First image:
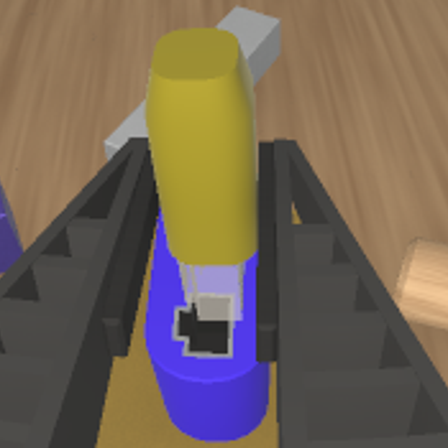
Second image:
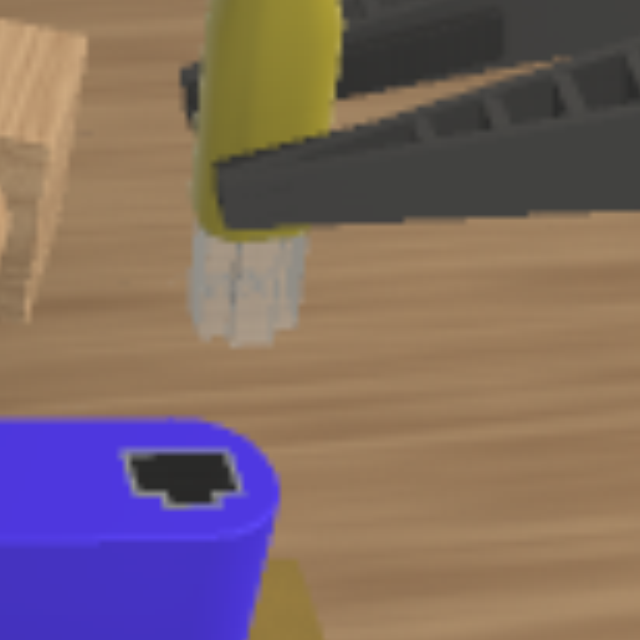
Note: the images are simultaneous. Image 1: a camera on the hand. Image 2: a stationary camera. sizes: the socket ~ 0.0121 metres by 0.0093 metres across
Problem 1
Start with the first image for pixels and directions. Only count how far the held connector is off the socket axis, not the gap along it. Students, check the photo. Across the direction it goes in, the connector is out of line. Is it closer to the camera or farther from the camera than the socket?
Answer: Closer

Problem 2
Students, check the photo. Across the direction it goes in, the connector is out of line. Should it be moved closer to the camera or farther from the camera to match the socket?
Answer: Farther

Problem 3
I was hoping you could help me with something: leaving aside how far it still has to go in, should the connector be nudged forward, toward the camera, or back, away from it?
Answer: back

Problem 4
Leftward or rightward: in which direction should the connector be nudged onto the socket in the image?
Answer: Leftward

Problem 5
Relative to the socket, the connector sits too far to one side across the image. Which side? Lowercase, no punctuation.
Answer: right

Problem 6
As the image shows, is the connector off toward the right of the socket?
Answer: Yes

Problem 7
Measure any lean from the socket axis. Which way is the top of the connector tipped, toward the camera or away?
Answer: away
